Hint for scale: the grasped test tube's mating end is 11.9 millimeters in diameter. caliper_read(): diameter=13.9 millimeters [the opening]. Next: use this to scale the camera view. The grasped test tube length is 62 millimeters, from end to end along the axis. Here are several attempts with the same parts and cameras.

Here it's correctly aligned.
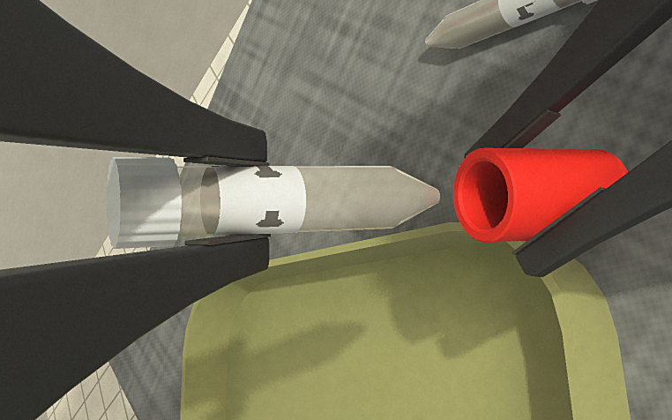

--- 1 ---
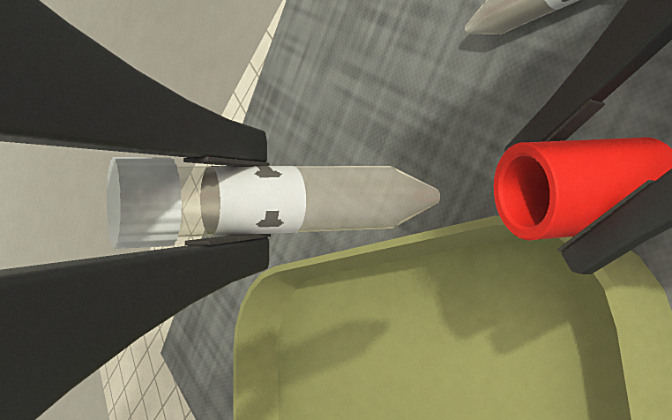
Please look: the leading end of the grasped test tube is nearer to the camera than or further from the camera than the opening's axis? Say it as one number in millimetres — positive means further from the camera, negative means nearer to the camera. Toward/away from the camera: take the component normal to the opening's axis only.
5.4

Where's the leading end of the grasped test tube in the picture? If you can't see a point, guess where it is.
(435,196)

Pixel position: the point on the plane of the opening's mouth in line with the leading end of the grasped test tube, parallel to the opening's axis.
(505,191)

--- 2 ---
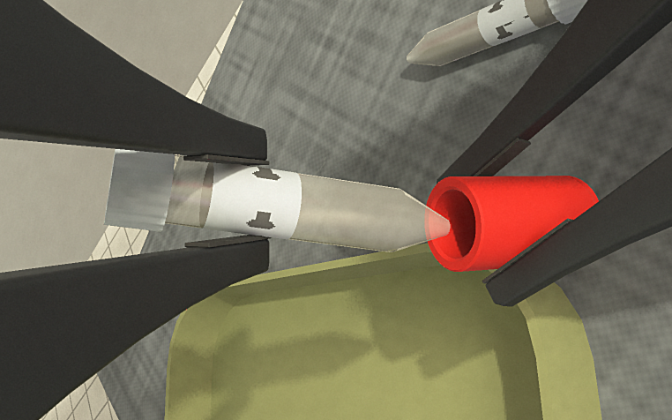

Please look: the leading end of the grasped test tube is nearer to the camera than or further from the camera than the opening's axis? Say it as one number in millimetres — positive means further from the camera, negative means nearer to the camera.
-6.6

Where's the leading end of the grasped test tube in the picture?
(446,227)

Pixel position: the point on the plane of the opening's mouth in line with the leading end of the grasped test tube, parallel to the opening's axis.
(472,226)

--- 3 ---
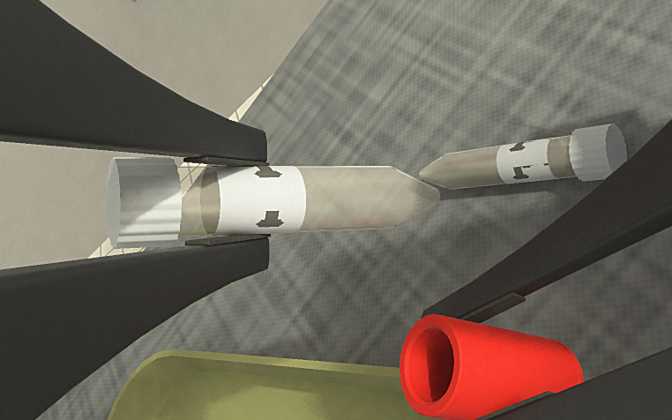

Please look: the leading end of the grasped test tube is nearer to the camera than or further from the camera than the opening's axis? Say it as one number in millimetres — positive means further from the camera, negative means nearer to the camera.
1.1

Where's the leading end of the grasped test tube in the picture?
(435,196)

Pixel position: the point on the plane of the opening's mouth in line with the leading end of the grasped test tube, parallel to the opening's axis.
(457,202)

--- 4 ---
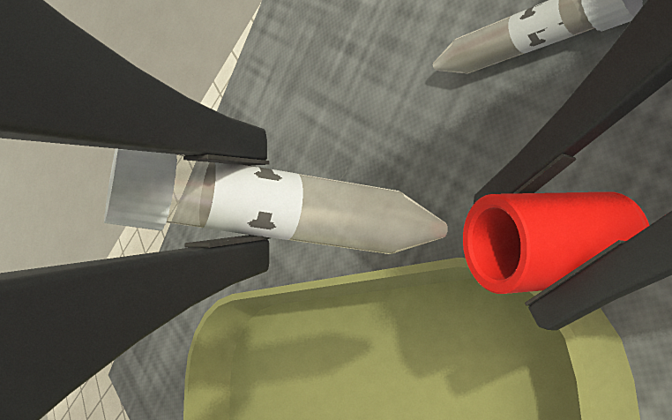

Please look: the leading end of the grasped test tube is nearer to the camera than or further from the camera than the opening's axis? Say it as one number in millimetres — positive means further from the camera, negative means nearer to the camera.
1.5

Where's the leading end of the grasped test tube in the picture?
(443,230)

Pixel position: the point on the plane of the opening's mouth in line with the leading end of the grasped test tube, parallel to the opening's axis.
(486,228)

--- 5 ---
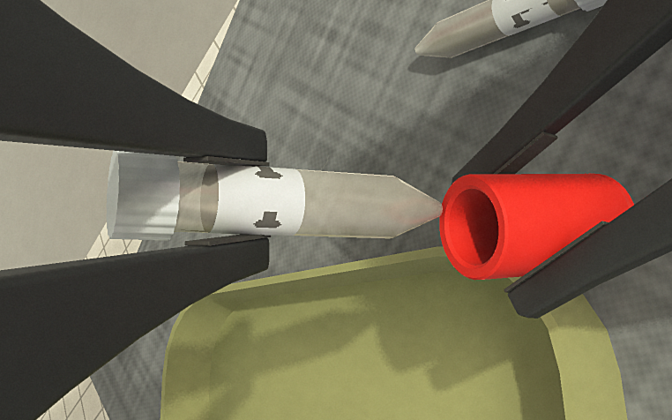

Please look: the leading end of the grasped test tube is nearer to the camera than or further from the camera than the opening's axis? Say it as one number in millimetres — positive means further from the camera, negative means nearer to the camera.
8.9

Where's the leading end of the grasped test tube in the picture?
(438,209)

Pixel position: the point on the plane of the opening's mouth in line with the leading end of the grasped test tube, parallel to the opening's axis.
(439,209)

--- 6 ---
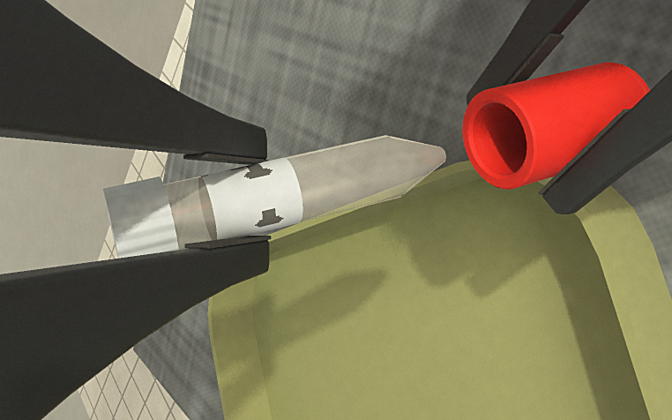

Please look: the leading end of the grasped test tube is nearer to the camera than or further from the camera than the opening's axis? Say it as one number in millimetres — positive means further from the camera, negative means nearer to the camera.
5.6

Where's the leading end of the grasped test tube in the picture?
(441,154)

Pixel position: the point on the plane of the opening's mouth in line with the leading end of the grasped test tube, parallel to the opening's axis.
(476,145)
